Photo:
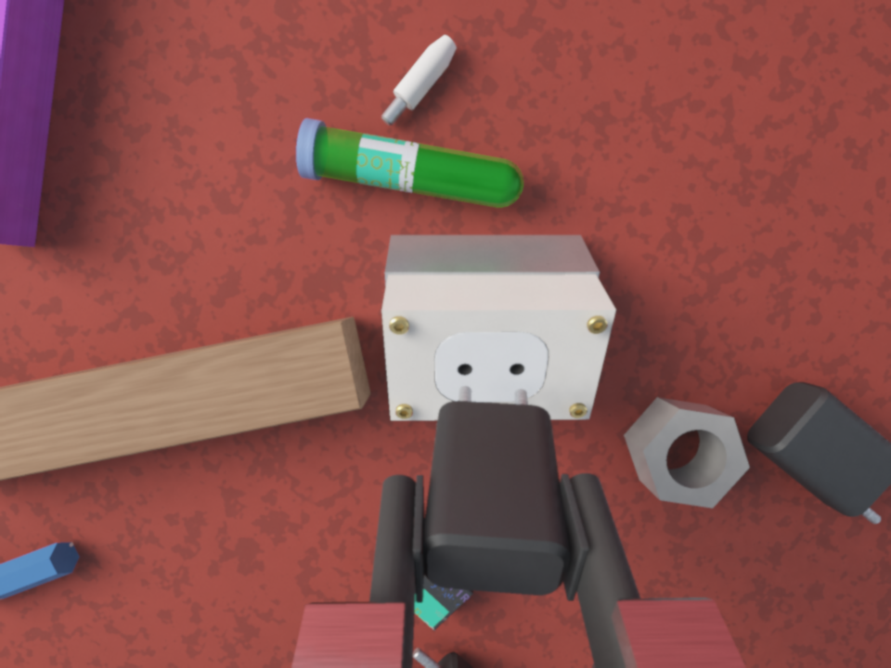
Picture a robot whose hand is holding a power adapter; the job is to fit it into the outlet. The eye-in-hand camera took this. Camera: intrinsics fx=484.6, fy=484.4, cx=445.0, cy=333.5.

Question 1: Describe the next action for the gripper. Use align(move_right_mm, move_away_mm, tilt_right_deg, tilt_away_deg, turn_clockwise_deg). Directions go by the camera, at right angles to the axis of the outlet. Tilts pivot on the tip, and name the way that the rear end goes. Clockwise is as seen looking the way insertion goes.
align(0.4, -0.4, 5, 1, 0)

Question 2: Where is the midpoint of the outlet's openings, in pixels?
[490, 369]

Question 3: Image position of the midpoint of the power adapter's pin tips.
[493, 391]

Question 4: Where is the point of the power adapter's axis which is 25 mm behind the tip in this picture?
[493, 446]

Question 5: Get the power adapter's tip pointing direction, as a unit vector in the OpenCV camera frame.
[0.08, -0.57, 0.82]

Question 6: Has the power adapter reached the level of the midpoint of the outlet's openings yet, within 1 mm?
no

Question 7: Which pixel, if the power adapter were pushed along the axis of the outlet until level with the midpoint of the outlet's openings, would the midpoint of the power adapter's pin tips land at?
[490, 370]

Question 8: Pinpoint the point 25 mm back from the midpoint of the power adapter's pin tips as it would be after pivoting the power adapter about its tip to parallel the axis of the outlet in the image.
[500, 446]
